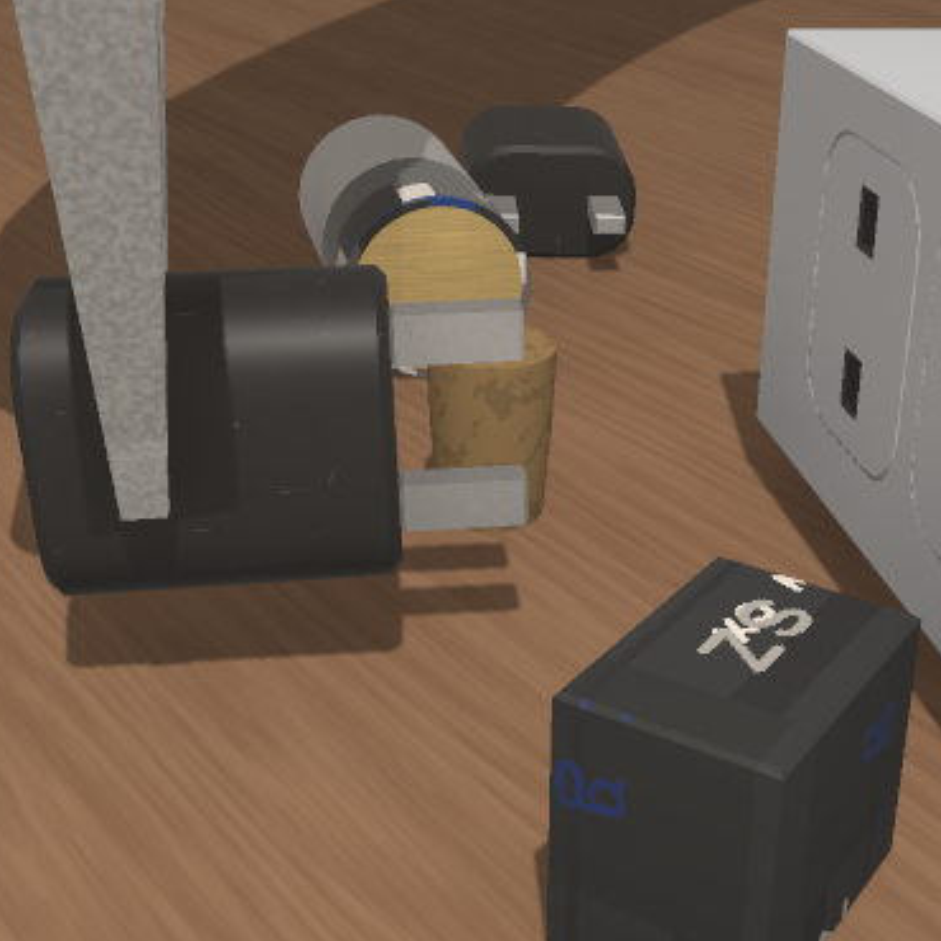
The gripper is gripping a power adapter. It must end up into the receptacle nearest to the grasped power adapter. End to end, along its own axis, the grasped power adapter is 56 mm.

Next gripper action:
Tilt the power adapter's back end 6° nearer to the camera, pivoting on its tip. Move the power adapter 11.4 mm toward the top of the picture and 3.2 mm further from the camera. Then slide it straight in.

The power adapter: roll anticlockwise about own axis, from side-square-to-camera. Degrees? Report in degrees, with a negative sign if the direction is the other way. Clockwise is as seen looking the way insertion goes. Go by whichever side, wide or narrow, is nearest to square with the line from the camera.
-25
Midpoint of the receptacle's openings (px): [858, 304]
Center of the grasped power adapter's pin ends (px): [524, 413]
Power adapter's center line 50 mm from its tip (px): [94, 436]
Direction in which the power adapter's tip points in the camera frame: [0.99, -0.06, 0.15]
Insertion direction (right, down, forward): [0.97, -0.06, 0.25]
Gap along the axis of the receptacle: 44.8 mm
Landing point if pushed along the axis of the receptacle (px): [872, 393]
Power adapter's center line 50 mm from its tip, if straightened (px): [88, 439]
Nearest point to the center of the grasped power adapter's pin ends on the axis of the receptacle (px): [515, 319]
